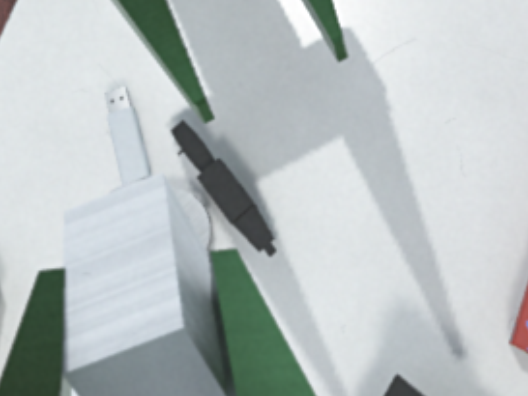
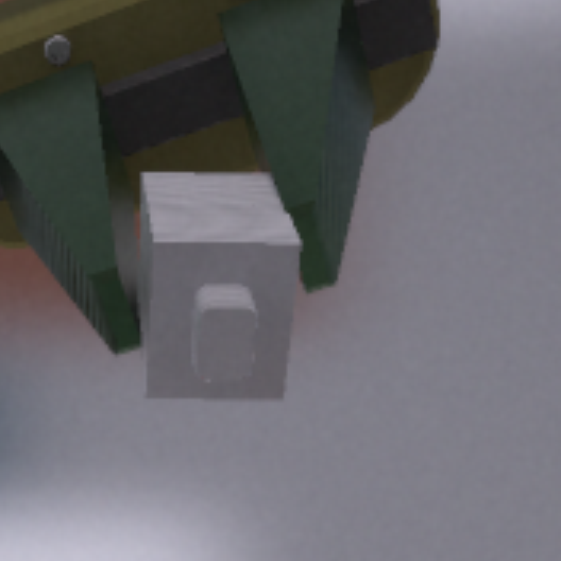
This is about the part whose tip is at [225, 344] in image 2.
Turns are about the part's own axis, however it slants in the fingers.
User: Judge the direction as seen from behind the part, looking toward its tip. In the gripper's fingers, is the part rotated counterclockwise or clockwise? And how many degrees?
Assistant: 20° counterclockwise

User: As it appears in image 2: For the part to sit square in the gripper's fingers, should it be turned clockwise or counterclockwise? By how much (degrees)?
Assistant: 20° counterclockwise

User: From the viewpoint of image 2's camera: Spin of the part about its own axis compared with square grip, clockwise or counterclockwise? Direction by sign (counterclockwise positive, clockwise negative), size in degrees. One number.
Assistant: -20

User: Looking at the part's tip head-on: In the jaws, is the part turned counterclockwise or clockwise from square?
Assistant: Clockwise
